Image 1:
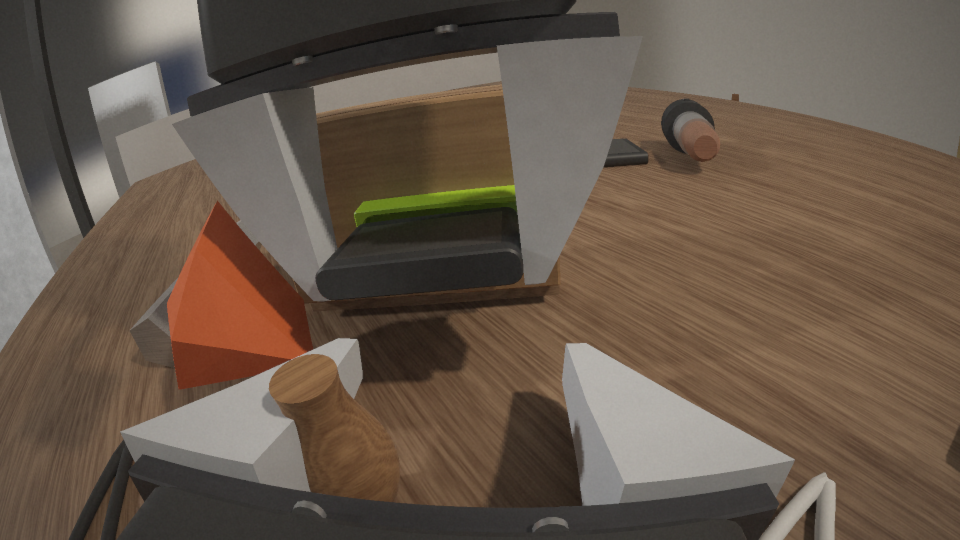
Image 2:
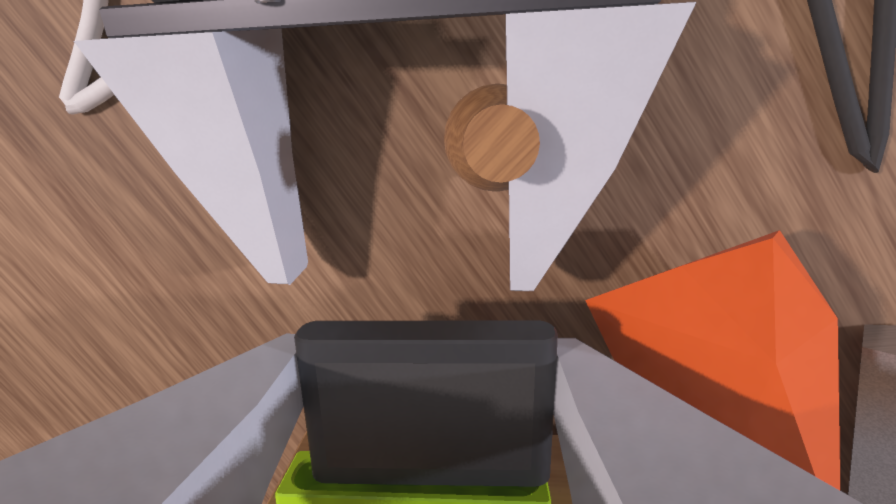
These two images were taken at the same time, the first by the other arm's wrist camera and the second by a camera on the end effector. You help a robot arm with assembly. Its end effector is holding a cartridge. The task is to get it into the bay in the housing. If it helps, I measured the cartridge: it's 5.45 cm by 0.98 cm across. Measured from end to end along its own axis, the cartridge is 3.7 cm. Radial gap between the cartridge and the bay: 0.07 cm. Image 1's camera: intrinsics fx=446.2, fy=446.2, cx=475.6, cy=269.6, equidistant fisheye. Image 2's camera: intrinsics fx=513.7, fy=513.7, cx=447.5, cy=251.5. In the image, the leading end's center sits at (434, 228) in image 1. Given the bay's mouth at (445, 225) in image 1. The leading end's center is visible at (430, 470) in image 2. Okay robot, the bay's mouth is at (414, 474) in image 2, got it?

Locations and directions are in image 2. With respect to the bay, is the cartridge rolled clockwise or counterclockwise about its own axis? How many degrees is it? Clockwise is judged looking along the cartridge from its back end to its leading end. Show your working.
Across its leading end, its midline runs from (317, 469) to (546, 472)
Matched to the bay, that would run from (317, 468) to (546, 473)
So it's rolled about 1° counterclockwise
Answer: Counterclockwise, 1°
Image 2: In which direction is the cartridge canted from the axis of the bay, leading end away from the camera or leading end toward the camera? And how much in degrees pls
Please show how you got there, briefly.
If it were straight, the cartridge would be seen about 52° from end-on
It's seen about 48° from end-on
Its back end leans 52 - 48 = 4° toward the camera, so its leading end points away from the camera
Answer: Away, 4°
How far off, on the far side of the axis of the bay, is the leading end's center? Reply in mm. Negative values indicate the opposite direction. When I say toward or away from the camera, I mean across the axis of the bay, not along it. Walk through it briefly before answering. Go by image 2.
Image 2: leading end at (430, 470), bay at (414, 474)
Image 1: leading end at (434, 228), bay at (445, 225)
Let g be the gap along the axis, d the offset away from image 2's camera, and s the offset to the right in image 2
s ≈ 3.7 mm
In image 2 it looks 0.6 mm out along the axis: 0.79 g + 0.61 d - 0.01 s = 0.6
In image 1 it looks -3.1 mm across the axis (right is positive): 0.51 d - 0.86 s = -3.1
Solving: g = 0.7 mm, d = 0.2 mm
Answer: 0.2
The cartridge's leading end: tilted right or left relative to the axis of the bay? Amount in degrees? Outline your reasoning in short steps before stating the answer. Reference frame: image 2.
Leading end at (430, 470)
30 mm back along its center line: (426, 357)
If it were straight, that would be at (428, 351)
The difference has a component of 2.3 px left
At about 4.66 px/mm, that's 2.3 / 4.66 = 0.5 mm
Its back end leans asin(0.5 / 30) = 1° that way, so its leading end points right
Answer: Right, 1°
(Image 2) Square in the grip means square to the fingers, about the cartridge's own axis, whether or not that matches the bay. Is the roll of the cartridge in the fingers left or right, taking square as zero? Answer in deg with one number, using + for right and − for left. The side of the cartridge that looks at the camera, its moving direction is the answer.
0
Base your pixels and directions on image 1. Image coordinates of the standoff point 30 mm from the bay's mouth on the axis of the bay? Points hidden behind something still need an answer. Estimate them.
(432, 270)
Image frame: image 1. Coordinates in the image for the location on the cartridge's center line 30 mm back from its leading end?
(418, 266)
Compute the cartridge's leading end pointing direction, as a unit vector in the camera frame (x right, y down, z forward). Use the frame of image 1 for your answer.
[0.06, -0.41, 0.91]
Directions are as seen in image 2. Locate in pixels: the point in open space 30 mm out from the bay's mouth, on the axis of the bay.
(411, 355)
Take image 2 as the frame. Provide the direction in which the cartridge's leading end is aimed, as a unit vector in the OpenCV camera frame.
[0.02, 0.94, 0.33]
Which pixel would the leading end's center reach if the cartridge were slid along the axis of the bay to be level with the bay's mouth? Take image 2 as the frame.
(430, 473)
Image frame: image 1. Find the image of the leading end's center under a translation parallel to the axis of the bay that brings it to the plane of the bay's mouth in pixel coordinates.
(435, 227)
